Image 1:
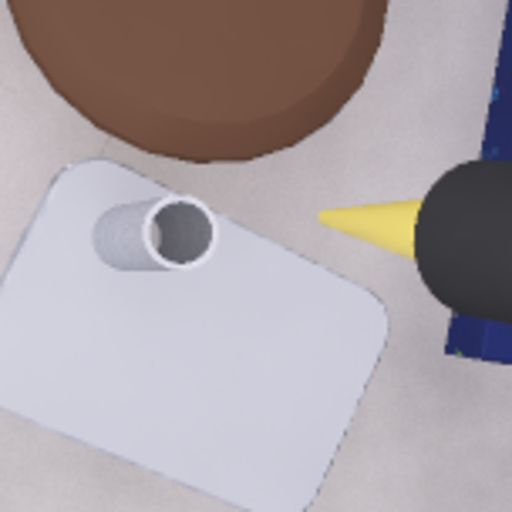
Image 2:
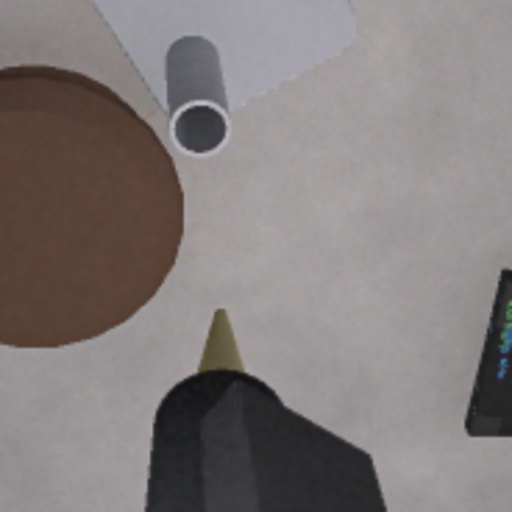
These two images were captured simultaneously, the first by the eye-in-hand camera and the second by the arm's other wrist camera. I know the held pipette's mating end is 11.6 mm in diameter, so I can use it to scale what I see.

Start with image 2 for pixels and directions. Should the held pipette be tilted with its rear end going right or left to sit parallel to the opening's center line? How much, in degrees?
right, 2°

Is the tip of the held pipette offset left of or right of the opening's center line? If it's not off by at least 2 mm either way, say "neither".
neither

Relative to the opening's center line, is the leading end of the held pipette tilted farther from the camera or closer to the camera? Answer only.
farther

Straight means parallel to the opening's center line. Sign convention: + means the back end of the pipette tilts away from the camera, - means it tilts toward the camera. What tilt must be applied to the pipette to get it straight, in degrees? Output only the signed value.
+9
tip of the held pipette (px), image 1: (324, 217)
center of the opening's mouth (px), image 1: (181, 232)
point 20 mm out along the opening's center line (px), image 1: (209, 229)
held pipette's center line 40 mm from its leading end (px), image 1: (469, 236)
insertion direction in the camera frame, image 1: [-0.49, 0.00, 0.87]
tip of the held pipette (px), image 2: (220, 314)
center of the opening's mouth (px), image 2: (200, 129)
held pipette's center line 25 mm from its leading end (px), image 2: (221, 376)
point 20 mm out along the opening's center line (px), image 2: (204, 164)
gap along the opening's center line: 83.2 mm
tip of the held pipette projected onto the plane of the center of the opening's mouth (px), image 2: (200, 130)
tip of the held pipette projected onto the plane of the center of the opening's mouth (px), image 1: (180, 231)
